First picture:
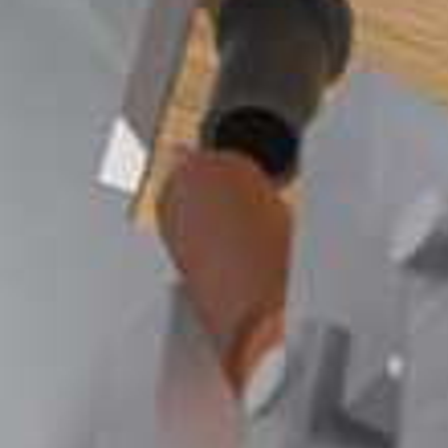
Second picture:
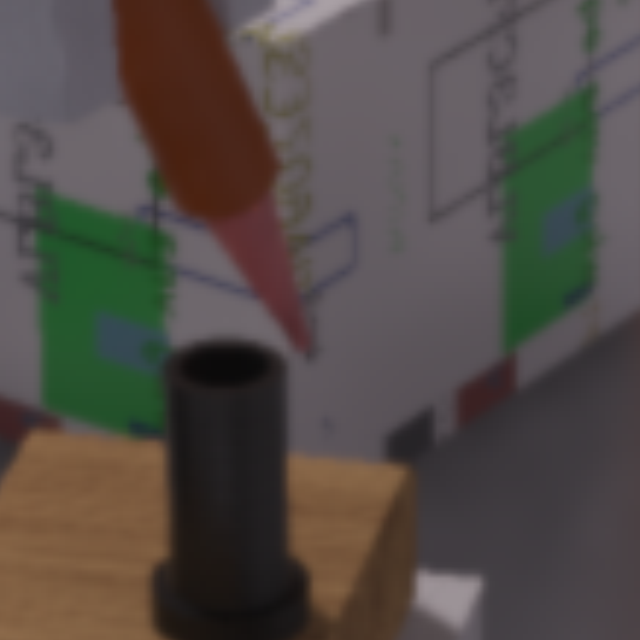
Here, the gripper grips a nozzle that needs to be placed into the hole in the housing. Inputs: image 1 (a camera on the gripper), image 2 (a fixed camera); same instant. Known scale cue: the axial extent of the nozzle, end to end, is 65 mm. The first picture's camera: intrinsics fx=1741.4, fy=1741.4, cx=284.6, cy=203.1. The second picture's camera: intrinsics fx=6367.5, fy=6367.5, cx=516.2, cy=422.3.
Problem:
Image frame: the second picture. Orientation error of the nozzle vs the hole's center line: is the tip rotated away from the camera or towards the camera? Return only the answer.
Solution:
Away
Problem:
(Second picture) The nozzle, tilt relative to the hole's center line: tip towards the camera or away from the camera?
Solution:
Away
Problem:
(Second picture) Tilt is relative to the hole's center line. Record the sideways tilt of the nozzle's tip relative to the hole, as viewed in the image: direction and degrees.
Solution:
Right, 17°
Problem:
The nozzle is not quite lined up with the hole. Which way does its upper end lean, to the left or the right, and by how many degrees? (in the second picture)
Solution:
To the left, 17°
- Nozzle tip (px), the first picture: (178, 148)
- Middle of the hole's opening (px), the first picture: (254, 143)
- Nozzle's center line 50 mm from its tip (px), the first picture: (268, 298)
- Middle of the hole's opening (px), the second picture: (224, 366)
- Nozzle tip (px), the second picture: (302, 345)
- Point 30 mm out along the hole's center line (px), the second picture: (217, 88)
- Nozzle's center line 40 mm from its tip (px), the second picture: (171, 61)
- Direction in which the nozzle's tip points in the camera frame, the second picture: [0.28, 0.65, 0.70]
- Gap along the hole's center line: 2.0 mm
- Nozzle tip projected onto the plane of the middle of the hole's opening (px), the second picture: (303, 363)
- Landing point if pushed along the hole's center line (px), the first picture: (181, 139)
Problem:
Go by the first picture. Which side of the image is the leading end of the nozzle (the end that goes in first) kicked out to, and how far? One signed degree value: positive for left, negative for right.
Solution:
13°
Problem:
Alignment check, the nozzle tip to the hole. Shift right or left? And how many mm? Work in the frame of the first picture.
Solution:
Right, 7.4 mm
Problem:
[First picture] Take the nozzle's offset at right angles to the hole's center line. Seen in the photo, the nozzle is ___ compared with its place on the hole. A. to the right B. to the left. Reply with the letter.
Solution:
B
